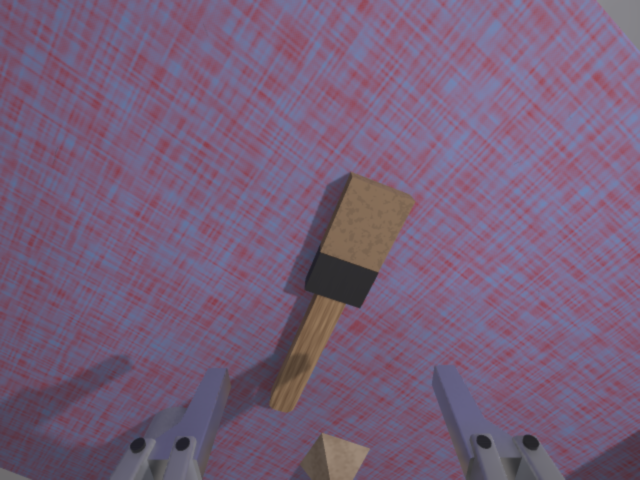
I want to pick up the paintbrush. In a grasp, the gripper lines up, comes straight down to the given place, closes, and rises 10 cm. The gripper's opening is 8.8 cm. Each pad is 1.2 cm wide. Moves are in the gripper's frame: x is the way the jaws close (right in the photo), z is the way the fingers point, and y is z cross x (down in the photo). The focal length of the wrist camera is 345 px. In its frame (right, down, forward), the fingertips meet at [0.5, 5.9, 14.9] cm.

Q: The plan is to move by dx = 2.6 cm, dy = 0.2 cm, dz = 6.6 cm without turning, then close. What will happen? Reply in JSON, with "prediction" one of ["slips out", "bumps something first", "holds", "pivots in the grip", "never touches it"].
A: {"prediction": "holds"}

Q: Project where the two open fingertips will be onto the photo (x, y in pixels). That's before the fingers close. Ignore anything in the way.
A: [299, 295] and [444, 293]

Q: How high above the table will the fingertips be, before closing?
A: 0.5 cm

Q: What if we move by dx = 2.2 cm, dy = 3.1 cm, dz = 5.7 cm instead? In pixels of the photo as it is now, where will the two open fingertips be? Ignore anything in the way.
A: [294, 343] and [437, 341]

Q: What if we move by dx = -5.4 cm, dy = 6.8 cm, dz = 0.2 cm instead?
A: [146, 471] and [313, 470]

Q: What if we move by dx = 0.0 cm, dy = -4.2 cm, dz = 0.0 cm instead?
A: [214, 296] and [444, 292]
